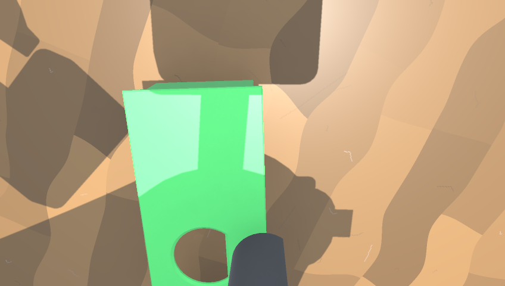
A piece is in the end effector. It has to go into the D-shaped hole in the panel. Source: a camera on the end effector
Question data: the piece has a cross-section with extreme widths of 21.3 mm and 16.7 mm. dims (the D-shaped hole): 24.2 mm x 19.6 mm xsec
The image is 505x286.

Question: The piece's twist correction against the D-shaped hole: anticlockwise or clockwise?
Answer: The twist correction is anticlockwise.
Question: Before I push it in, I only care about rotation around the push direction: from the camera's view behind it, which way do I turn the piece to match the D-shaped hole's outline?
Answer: Counterclockwise
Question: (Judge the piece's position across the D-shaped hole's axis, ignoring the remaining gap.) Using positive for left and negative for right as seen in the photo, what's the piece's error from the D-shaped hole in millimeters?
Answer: -20.1 mm
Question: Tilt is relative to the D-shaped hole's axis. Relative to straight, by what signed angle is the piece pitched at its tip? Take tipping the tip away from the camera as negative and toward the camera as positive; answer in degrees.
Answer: -4°
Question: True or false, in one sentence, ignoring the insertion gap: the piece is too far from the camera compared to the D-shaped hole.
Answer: False, it is not too far from the camera.
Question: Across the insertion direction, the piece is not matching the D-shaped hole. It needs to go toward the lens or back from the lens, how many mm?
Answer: Back from the lens, 8.4 mm.
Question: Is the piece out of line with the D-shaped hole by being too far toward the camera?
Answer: Yes
